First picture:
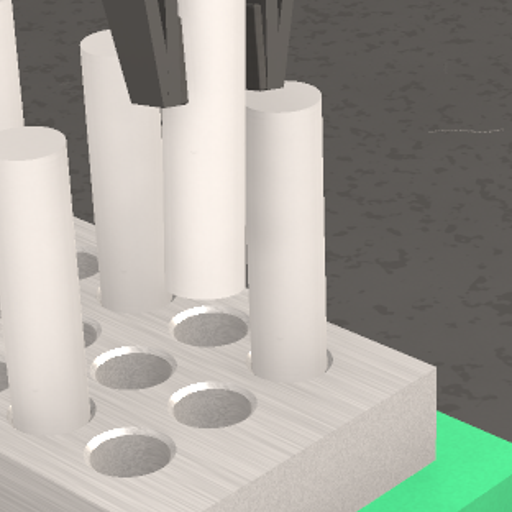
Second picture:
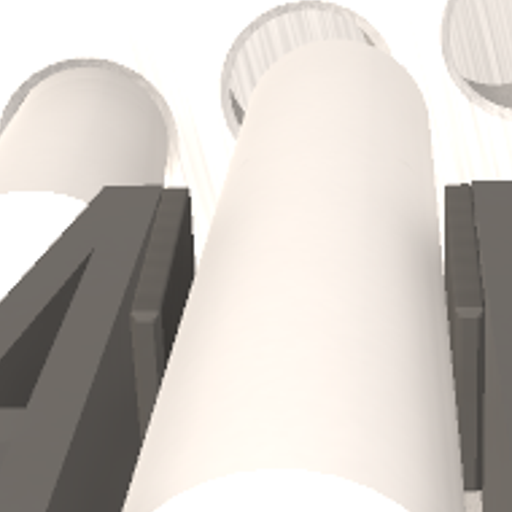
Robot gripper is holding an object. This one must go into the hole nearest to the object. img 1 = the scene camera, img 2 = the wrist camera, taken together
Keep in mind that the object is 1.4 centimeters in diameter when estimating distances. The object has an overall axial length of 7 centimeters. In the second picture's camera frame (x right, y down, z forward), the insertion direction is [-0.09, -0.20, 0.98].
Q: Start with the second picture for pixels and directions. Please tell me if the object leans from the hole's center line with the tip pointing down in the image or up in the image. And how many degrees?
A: 6 degrees up
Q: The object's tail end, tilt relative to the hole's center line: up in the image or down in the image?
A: Down
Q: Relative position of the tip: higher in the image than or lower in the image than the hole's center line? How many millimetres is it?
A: 0.6 mm higher
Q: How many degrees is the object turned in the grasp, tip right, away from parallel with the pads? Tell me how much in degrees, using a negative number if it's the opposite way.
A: 0
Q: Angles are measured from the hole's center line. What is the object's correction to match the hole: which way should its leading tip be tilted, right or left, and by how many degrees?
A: Left, 6 degrees
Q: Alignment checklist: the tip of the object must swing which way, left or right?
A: left
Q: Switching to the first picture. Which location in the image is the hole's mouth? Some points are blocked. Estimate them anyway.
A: (212, 404)
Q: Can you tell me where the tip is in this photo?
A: (205, 285)
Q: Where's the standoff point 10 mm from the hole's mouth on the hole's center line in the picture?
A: (209, 356)
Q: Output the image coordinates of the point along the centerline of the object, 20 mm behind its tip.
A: (204, 174)
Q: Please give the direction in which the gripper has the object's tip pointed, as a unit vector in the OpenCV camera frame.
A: [0.01, 0.92, 0.39]
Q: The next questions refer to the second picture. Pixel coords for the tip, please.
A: (337, 129)
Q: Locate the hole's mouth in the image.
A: (310, 90)
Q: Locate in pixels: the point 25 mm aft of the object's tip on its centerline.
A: (326, 238)
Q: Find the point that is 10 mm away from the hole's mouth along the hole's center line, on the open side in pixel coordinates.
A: (317, 107)
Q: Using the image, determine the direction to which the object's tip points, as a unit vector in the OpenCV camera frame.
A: [0.02, -0.30, 0.95]
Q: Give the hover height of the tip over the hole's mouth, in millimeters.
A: 24.6
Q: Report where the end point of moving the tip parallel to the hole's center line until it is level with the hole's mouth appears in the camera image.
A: (315, 83)
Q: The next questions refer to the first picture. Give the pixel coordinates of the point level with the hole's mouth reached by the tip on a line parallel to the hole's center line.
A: (211, 406)
